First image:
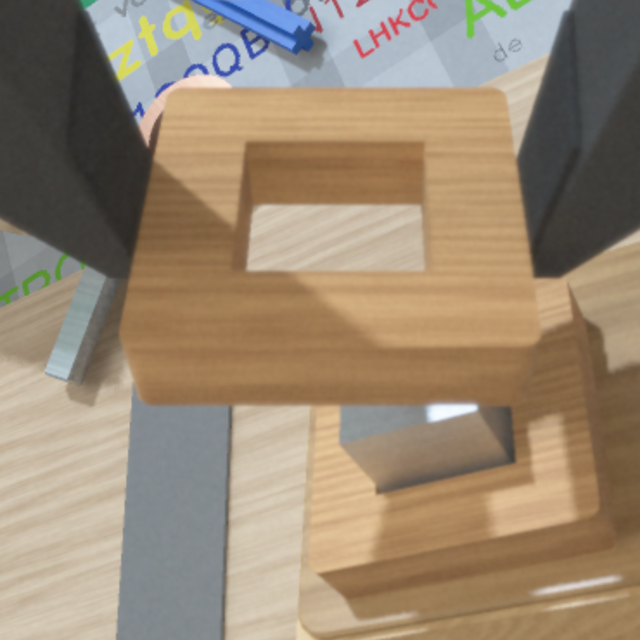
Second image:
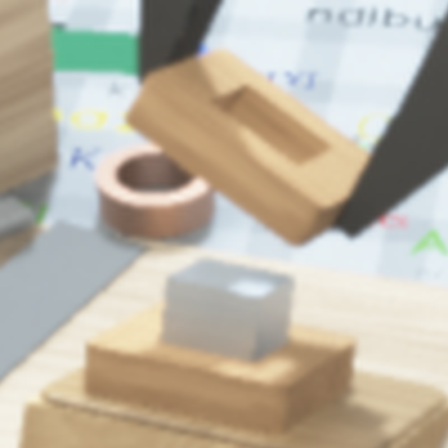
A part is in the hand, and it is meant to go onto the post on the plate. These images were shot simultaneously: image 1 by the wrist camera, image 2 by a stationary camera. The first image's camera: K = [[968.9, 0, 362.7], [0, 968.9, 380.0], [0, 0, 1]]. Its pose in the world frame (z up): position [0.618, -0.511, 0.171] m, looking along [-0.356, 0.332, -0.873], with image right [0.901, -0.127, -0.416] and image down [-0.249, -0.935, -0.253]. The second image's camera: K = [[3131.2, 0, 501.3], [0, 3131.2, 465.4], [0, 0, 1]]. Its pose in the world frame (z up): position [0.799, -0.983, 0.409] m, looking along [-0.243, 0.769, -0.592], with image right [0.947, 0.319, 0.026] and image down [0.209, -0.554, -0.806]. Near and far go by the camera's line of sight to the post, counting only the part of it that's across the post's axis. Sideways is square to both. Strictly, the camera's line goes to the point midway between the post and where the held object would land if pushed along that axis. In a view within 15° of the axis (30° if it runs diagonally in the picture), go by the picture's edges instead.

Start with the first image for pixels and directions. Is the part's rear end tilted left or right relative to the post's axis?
right
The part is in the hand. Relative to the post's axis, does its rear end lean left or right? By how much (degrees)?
right, 23°
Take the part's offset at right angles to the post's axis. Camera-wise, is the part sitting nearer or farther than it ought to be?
nearer
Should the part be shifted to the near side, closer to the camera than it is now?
No
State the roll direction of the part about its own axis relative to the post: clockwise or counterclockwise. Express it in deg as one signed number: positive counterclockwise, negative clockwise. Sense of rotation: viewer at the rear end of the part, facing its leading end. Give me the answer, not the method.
+1
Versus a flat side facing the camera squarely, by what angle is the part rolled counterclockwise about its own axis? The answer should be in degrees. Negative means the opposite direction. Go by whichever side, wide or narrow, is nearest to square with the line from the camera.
-2
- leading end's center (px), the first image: (335, 265)
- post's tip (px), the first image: (405, 367)
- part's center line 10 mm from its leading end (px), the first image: (333, 208)
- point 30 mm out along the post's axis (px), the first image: (310, 238)
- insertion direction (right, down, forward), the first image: [0.43, 0.55, 0.72]
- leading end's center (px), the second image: (246, 166)
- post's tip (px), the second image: (231, 276)
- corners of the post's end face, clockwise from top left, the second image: (165, 276), (204, 256), (296, 275), (259, 296)
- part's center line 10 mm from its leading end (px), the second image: (269, 128)
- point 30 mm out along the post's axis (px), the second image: (246, 140)
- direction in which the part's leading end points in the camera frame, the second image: [-0.53, 0.76, 0.37]
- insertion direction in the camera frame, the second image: [-0.13, 0.94, 0.31]
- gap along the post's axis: 2.45 cm
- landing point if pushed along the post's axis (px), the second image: (234, 277)
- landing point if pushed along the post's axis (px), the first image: (410, 368)
